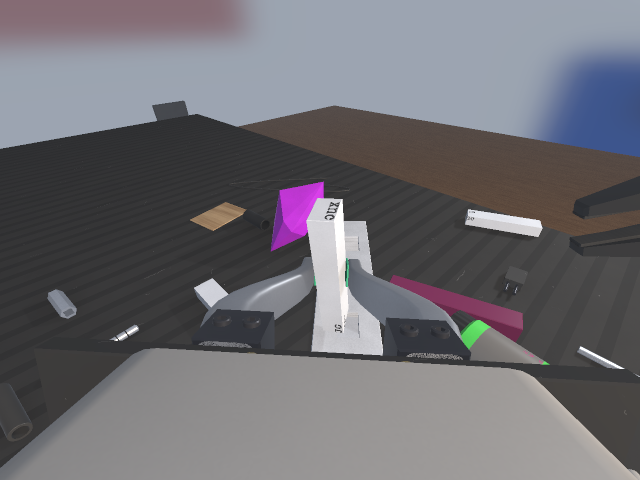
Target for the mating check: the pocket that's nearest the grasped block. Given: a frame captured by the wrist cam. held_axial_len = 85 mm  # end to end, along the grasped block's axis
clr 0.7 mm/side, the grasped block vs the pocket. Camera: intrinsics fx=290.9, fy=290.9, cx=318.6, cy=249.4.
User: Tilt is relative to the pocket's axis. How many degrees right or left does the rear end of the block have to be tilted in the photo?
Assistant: 4° right.
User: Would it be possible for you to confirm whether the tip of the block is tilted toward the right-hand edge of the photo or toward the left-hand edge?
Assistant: It is tilted toward the right-hand edge.
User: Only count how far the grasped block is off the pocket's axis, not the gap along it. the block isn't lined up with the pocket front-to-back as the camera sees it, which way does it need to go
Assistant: back, away from the camera
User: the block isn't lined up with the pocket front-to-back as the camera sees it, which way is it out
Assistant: forward, toward the camera
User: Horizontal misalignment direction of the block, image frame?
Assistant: left
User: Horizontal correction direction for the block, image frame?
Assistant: right
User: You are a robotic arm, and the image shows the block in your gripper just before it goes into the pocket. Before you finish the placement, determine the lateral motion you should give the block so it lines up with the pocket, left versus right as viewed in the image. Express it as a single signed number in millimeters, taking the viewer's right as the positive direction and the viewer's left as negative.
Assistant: +8.1 mm
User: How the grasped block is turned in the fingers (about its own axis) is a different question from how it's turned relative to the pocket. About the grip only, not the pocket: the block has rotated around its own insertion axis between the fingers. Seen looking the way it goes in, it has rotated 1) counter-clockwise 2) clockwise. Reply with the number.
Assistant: 2
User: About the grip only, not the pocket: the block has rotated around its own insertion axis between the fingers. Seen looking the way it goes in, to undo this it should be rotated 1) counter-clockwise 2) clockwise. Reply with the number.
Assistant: 1
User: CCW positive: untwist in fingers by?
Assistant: +11°
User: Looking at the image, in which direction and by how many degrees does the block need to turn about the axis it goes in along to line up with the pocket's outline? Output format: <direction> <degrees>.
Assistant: counterclockwise 11
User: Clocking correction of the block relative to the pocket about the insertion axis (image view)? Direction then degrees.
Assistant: CCW 11 deg
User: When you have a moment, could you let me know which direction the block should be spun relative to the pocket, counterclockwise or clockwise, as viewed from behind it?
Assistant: Counterclockwise
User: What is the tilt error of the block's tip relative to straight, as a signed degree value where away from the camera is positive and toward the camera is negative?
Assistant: +4°
